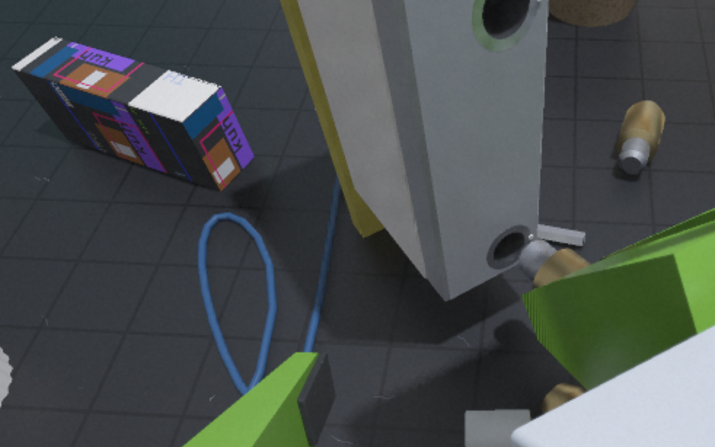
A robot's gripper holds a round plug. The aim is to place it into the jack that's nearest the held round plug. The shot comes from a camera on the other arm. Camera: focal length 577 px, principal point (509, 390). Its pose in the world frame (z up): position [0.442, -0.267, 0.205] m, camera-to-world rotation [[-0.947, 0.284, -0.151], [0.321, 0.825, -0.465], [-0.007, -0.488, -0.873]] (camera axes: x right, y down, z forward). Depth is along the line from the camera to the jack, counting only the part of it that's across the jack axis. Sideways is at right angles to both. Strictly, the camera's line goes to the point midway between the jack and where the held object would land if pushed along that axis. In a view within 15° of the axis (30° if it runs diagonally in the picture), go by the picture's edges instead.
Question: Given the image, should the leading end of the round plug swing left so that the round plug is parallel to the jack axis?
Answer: No
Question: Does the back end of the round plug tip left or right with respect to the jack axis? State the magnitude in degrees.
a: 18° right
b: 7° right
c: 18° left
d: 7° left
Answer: b
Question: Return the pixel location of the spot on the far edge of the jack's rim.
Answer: (516, 255)
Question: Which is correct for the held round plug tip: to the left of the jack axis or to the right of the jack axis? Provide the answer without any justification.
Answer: Right
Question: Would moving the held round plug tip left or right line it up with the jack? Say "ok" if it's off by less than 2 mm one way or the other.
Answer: Left
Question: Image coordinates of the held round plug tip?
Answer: (529, 253)
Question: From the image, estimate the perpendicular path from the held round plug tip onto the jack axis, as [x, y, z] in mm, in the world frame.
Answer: [2.7, 0.7, -3.1]
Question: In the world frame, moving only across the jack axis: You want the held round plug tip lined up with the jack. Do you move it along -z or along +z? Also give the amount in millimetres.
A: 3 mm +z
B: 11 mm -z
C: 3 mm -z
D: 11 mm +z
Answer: C
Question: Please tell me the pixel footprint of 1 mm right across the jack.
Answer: 2.7
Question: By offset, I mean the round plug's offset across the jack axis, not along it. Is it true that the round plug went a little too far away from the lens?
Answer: No
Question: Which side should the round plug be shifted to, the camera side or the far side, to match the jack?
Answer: The far side, 1 mm.
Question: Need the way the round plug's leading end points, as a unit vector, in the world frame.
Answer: [0.35, -0.93, -0.07]
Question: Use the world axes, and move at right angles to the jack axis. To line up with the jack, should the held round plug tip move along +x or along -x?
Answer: +x
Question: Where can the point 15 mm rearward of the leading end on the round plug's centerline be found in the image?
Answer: (556, 276)
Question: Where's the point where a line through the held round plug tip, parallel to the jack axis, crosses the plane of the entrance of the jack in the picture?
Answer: (515, 238)
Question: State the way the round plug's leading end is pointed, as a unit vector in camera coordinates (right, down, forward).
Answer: [-0.63, -0.63, 0.45]
